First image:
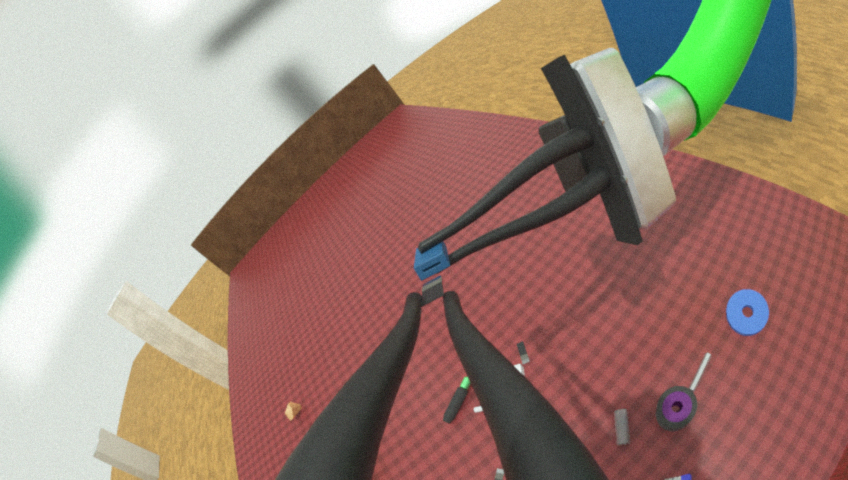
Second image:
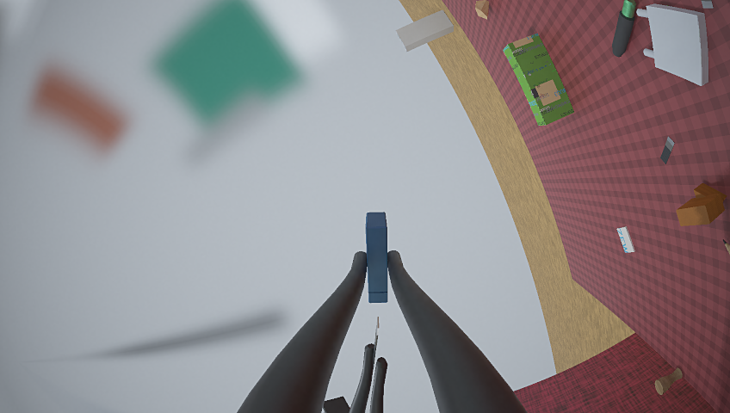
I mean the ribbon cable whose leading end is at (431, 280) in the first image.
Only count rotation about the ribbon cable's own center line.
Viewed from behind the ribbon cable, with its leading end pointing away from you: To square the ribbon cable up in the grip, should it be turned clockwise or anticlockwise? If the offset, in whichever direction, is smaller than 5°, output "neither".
clockwise

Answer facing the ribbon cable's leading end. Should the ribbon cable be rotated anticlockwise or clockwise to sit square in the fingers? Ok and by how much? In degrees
anticlockwise, 26.8°
